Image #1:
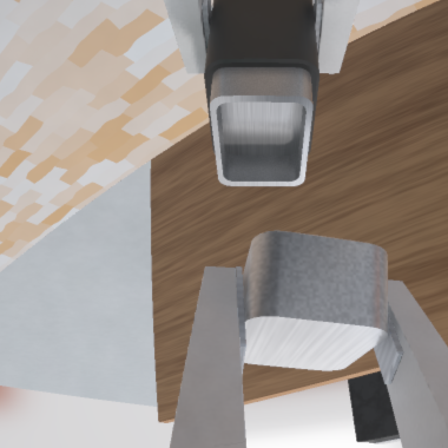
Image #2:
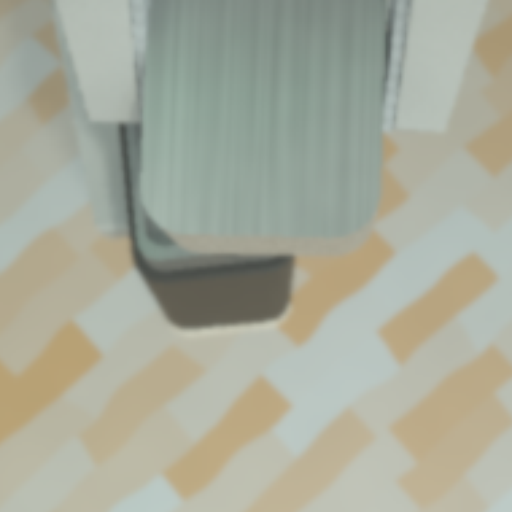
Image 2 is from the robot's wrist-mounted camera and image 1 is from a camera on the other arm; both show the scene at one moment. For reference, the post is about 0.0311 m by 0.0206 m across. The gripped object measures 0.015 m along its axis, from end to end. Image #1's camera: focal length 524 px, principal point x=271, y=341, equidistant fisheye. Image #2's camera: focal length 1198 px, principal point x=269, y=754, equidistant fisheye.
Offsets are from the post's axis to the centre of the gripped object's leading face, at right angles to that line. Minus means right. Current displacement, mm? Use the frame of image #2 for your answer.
-9.2 mm
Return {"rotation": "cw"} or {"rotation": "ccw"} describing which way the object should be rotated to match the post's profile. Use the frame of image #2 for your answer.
{"rotation": "ccw"}
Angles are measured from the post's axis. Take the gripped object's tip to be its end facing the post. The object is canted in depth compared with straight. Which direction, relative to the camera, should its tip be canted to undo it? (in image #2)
Toward the camera
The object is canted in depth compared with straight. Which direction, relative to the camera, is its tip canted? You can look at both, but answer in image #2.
Away from the camera
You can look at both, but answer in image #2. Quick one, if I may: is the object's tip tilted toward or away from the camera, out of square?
Away
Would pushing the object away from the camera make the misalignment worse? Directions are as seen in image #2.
No
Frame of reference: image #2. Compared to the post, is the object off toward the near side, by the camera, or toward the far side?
Toward the near side, 4.6 mm.
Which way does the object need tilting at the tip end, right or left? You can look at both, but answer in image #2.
Left
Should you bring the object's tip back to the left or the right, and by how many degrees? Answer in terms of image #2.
The left, 4°
